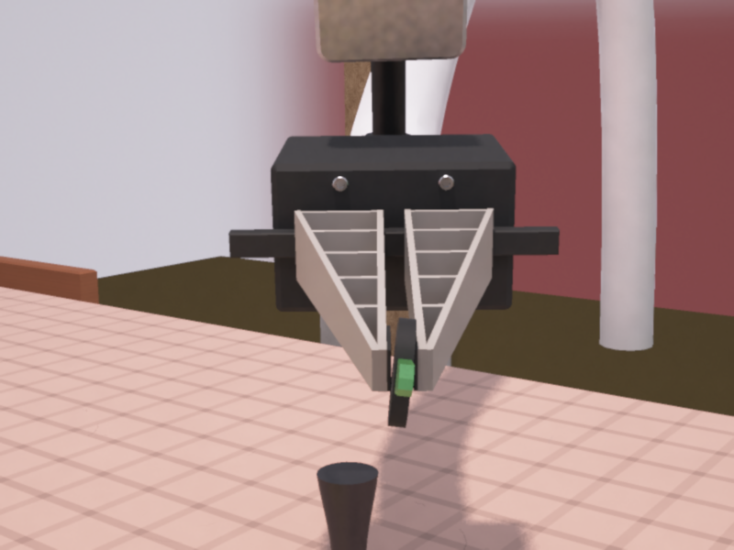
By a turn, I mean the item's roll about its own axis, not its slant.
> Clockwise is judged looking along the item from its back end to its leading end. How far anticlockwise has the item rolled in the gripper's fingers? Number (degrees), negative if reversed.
7

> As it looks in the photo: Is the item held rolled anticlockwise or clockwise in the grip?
clockwise
